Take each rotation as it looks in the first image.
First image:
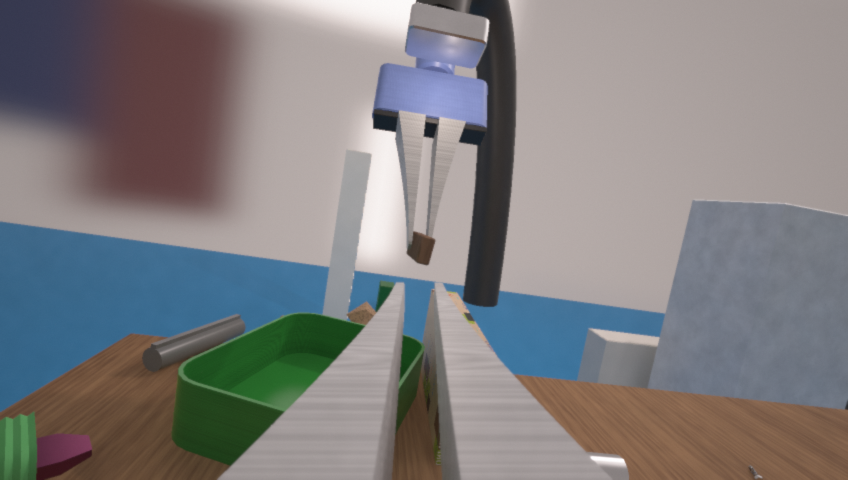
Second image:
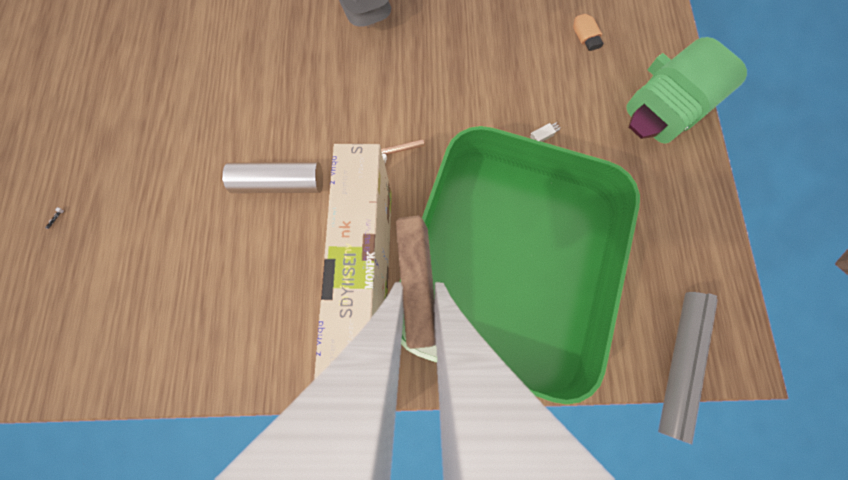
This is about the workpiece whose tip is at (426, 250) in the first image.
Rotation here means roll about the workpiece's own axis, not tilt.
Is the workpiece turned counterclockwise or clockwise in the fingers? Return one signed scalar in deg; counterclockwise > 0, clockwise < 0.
-8
